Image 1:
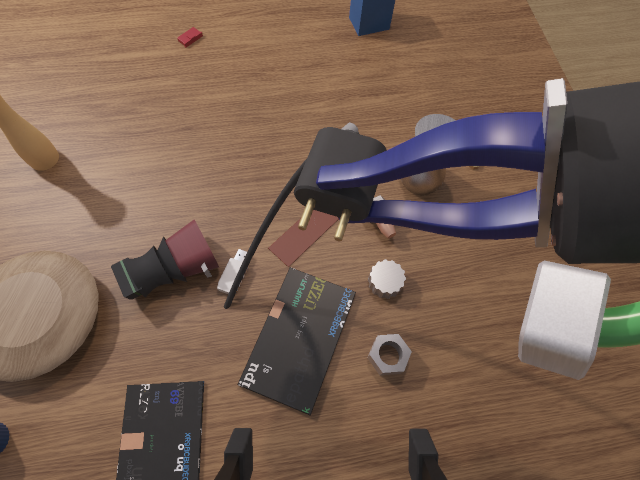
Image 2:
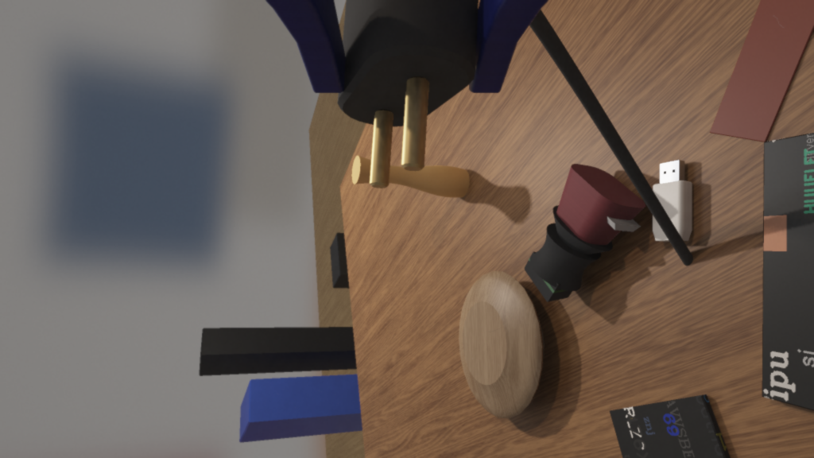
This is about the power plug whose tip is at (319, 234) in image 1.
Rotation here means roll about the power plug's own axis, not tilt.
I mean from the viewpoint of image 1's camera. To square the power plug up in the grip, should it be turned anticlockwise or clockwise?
Anticlockwise
